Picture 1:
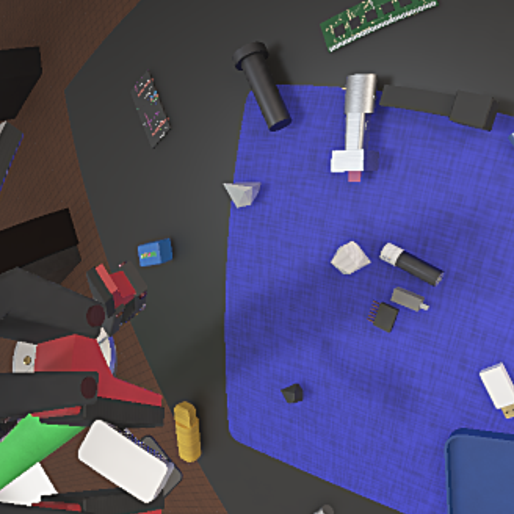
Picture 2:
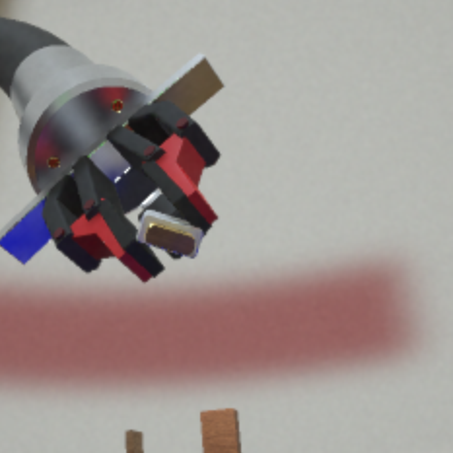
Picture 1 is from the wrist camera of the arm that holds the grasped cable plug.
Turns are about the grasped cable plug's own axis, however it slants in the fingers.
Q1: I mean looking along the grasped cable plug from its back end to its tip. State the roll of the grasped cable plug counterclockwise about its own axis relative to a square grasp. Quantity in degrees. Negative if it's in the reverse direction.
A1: -31

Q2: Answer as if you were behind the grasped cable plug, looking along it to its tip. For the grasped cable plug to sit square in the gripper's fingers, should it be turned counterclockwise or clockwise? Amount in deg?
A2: 31° counterclockwise

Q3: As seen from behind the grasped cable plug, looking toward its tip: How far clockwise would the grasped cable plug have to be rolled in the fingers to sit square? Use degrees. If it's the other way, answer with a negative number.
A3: -31

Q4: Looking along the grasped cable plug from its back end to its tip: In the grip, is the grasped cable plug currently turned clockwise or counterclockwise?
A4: Clockwise

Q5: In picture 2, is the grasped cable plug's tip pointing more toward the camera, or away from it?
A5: Toward
